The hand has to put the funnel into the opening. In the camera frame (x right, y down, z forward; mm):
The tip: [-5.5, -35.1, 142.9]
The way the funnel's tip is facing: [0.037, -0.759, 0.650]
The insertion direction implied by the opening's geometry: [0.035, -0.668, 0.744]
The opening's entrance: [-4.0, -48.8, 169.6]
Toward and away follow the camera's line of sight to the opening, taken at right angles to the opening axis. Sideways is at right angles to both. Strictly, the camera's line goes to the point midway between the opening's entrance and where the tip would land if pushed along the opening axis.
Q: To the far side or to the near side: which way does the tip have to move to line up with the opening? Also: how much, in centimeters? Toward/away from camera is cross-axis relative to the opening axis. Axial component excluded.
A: far side, 0.75 cm
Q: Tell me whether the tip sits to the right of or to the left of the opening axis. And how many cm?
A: left, 0.15 cm
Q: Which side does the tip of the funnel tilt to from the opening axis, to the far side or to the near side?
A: near side
